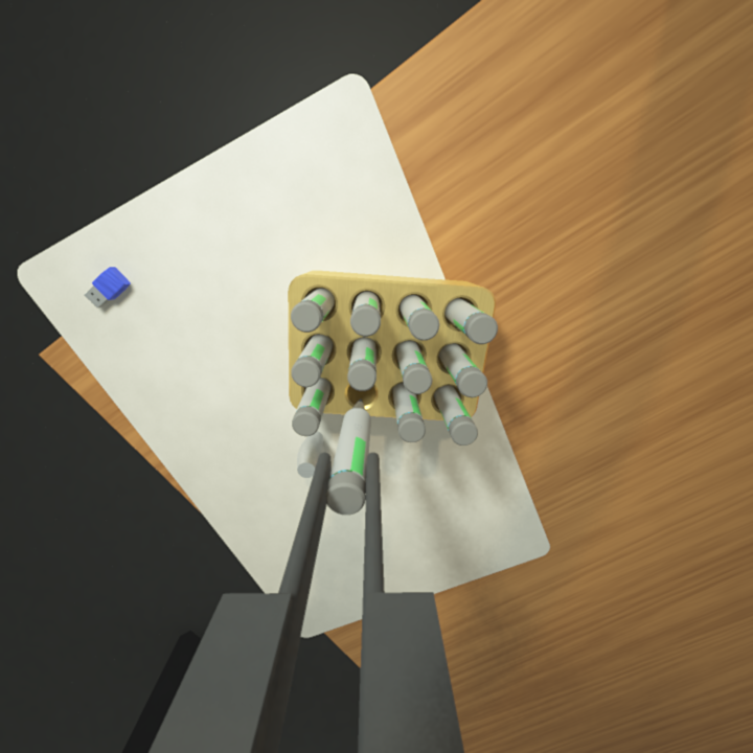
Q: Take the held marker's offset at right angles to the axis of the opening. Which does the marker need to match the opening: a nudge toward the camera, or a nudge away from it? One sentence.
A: It needs a nudge away from the camera.
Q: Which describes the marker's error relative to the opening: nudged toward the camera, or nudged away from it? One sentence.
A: It's nudged toward the camera.
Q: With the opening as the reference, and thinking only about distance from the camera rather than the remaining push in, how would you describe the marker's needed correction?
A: Further from the camera
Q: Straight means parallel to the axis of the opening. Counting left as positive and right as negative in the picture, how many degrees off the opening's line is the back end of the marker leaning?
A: 2°
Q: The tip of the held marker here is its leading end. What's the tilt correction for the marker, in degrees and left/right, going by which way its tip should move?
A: 2° left
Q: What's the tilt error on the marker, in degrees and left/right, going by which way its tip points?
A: 2° right
